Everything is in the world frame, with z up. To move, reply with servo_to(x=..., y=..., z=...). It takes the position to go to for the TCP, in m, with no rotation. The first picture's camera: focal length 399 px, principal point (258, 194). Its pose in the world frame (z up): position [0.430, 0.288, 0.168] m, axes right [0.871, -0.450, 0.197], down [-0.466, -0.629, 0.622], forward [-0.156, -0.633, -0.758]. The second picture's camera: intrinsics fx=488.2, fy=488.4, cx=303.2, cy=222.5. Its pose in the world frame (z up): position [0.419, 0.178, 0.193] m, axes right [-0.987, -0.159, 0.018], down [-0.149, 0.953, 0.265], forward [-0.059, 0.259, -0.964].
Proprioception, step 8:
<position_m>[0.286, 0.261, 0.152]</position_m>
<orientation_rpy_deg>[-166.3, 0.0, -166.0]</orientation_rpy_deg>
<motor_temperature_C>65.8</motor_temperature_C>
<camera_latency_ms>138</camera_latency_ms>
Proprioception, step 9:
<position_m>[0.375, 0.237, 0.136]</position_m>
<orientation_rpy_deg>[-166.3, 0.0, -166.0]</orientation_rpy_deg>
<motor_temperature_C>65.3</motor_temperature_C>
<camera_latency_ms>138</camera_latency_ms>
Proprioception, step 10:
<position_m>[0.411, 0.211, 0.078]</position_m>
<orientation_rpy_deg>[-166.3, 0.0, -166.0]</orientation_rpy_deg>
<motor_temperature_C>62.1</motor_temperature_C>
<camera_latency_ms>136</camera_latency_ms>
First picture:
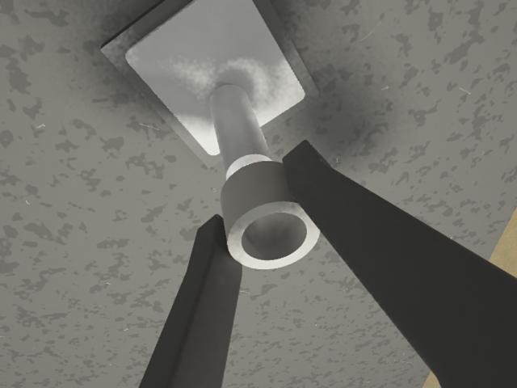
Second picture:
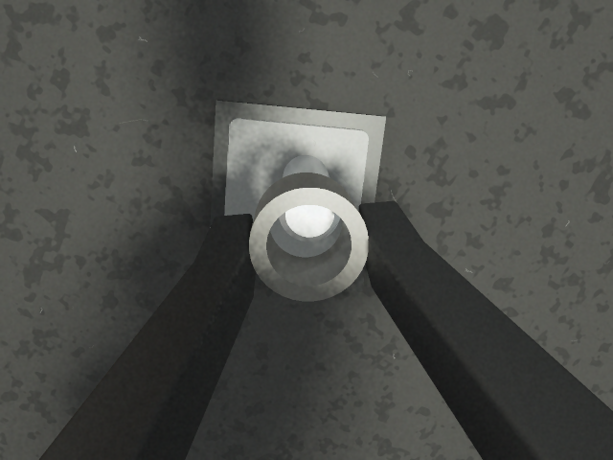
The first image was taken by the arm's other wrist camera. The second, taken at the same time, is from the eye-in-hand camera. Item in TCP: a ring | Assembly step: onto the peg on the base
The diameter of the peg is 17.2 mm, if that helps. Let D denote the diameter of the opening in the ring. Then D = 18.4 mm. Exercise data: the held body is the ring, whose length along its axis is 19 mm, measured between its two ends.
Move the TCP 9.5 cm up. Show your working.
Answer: Now at [0.411, 0.211, 0.078]
Move by [0.000, 0.000, 0.095]
x: 0.411 + 0.000 = 0.411
y: 0.211 + 0.000 = 0.211
z: 0.078 + 0.095 = 0.173
Answer: servo_to(x=0.411, y=0.211, z=0.173)
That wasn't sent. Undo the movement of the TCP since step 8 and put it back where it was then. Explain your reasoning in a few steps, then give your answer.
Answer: Now at [0.411, 0.211, 0.078]
Move by [-0.125, 0.050, 0.074]
x: 0.411 - 0.125 = 0.286
y: 0.211 + 0.050 = 0.261
z: 0.078 + 0.074 = 0.152
Answer: servo_to(x=0.286, y=0.261, z=0.152)
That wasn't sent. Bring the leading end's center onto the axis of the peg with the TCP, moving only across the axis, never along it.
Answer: servo_to(x=0.410, y=0.211, z=0.078)
